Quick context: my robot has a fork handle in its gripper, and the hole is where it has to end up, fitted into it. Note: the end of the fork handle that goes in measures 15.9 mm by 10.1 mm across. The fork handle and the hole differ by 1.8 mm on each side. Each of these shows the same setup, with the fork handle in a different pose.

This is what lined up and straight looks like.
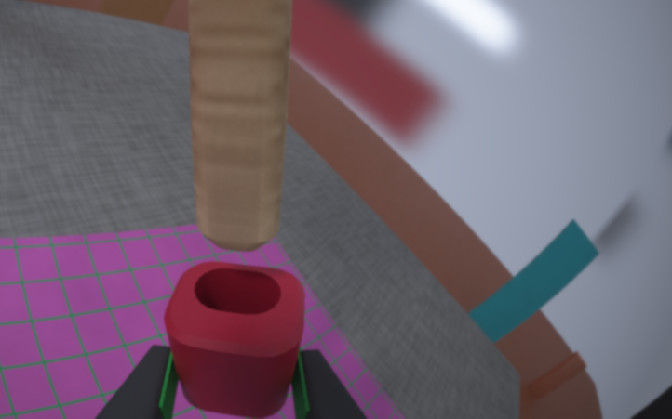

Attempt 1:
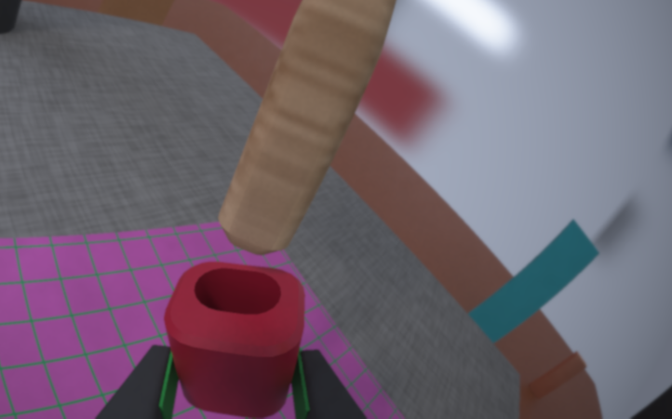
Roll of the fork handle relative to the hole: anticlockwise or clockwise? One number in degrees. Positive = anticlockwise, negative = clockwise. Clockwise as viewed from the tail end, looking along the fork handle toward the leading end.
-4
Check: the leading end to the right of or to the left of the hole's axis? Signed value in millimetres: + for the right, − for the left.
+2.2
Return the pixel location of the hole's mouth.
(237, 290)

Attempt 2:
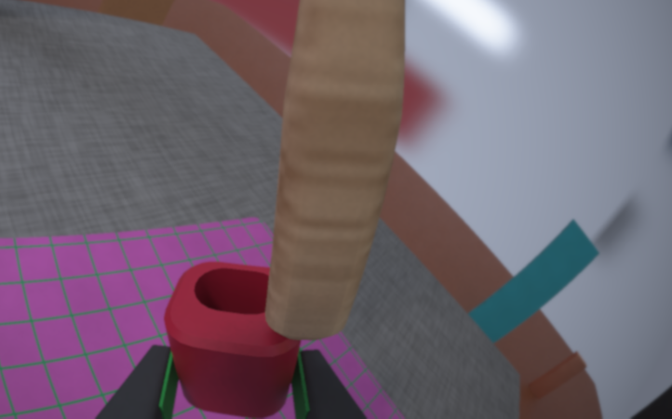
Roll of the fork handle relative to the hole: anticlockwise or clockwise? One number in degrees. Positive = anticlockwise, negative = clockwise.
+3
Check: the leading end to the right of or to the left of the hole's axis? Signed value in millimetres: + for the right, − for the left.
+14.7
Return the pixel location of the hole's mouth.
(237, 290)

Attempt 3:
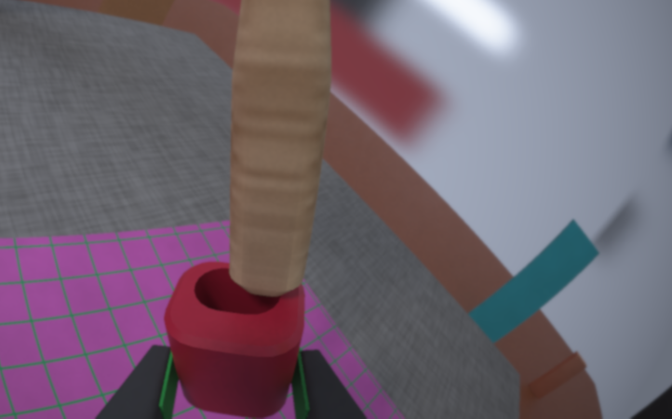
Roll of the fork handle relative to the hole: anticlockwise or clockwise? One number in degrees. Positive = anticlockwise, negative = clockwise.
-1
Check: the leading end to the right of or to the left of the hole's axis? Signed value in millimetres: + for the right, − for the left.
+6.1
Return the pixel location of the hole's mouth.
(237, 290)

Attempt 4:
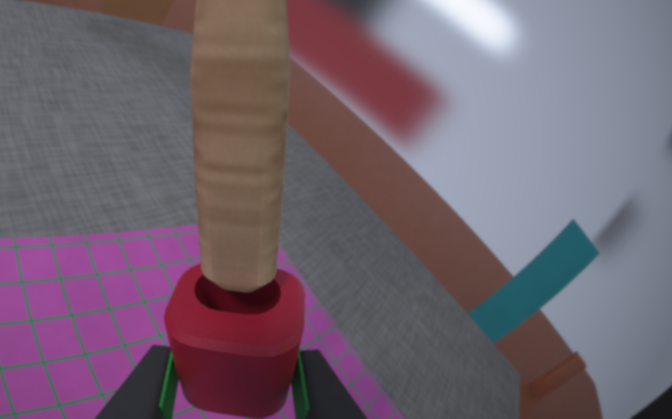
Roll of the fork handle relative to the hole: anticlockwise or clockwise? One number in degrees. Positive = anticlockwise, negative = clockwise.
0
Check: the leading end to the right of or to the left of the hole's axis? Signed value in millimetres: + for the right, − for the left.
+0.2
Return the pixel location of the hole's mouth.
(237, 290)

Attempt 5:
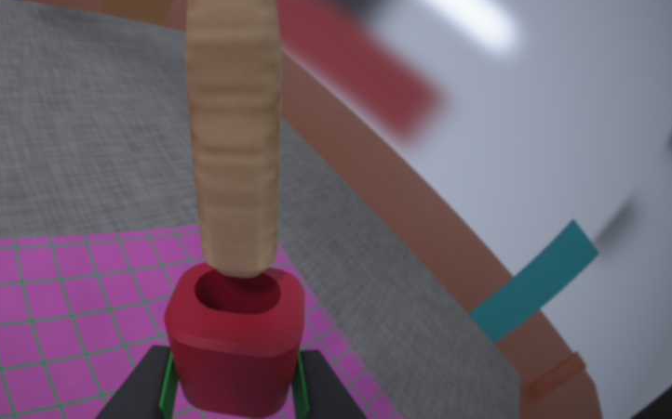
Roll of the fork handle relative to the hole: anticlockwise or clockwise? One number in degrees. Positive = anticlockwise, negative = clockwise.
+1
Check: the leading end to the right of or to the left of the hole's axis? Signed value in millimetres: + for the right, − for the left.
+0.5
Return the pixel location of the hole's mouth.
(237, 290)

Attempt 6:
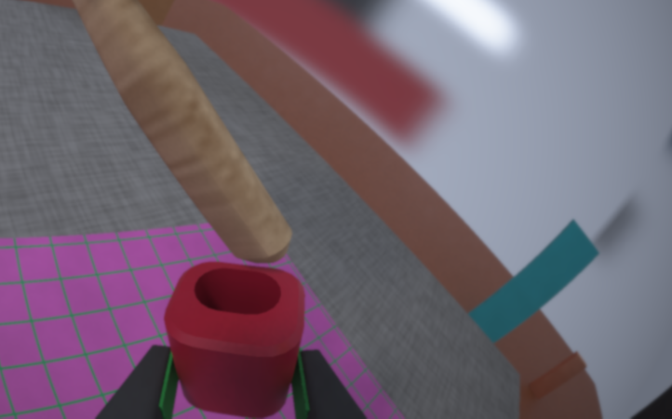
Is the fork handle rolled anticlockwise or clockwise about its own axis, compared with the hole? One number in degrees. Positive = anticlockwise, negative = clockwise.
-20
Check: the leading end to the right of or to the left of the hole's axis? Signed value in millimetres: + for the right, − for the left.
+7.0
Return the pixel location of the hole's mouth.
(237, 290)

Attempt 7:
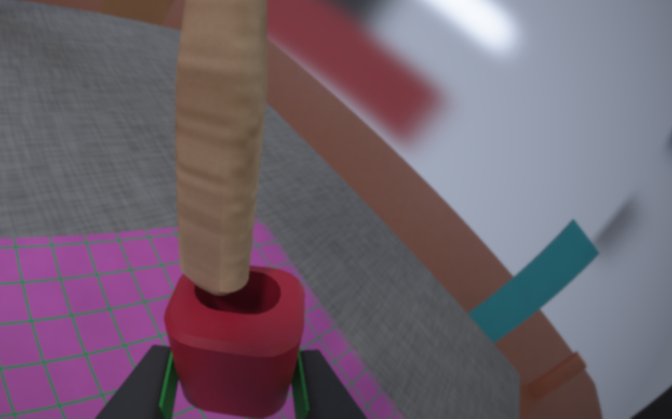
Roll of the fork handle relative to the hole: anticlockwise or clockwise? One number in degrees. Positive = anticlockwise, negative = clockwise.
-20
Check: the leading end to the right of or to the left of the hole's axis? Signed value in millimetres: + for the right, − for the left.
-5.4
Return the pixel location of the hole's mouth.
(237, 290)
